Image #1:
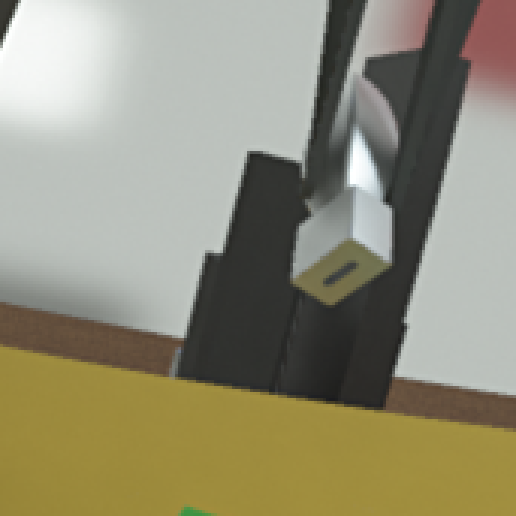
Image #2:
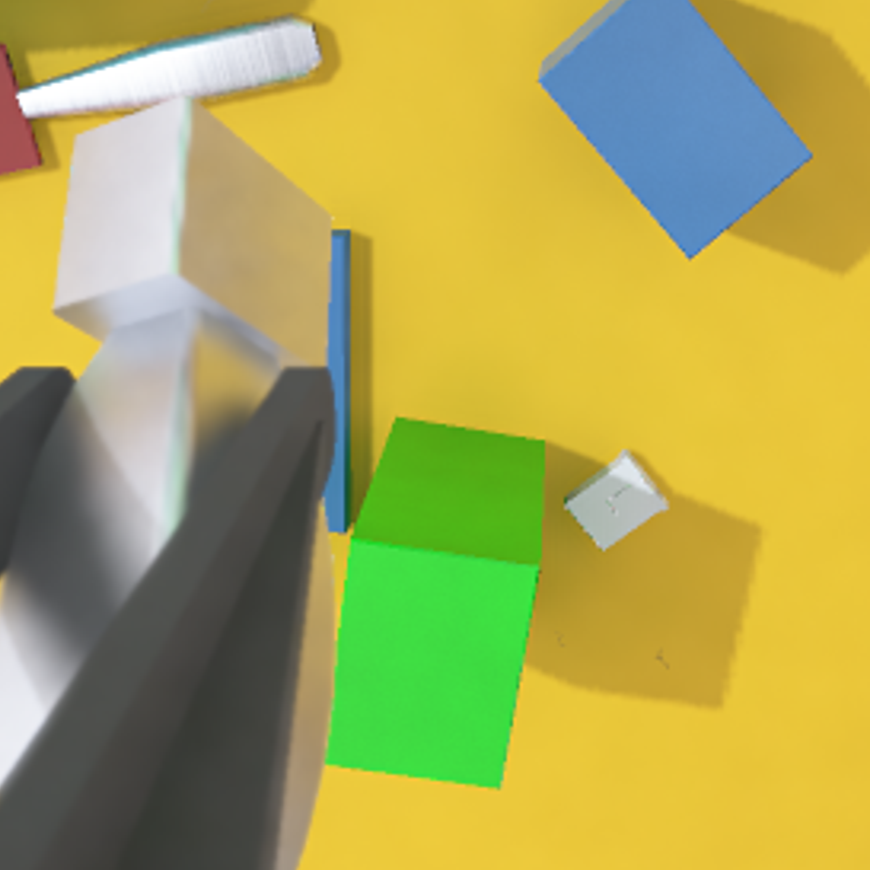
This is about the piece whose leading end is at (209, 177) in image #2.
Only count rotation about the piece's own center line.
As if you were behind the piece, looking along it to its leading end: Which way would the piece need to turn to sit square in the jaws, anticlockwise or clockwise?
clockwise
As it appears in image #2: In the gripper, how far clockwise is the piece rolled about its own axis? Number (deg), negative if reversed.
-25
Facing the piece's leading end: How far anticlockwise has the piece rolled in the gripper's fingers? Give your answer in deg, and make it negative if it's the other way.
-25
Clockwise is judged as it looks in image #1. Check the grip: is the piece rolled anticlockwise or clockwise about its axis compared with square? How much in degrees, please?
clockwise, 25°
